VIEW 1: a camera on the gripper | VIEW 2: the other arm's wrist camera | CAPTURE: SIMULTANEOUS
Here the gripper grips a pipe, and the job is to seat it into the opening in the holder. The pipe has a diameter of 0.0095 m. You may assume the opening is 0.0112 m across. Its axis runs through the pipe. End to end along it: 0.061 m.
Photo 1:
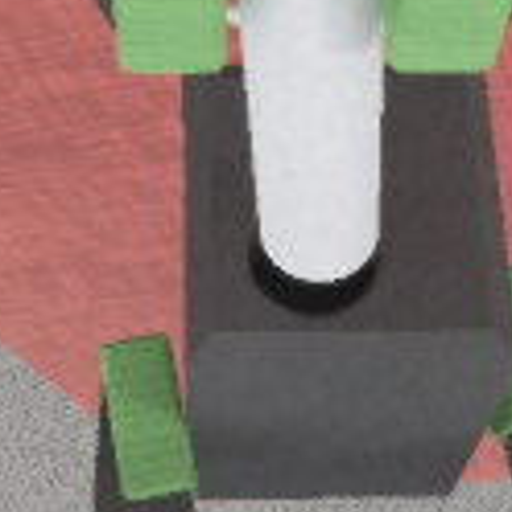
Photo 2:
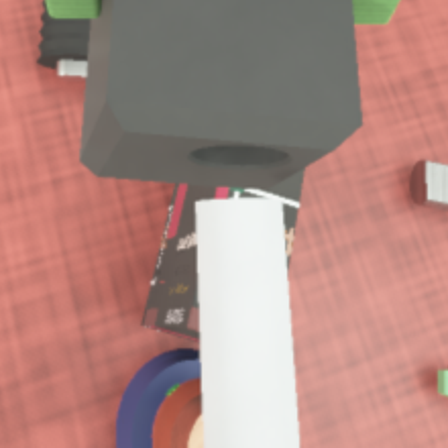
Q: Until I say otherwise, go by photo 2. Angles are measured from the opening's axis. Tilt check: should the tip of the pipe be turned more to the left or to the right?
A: right

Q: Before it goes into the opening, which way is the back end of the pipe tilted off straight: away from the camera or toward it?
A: The back end is tilted 7° away from the camera.
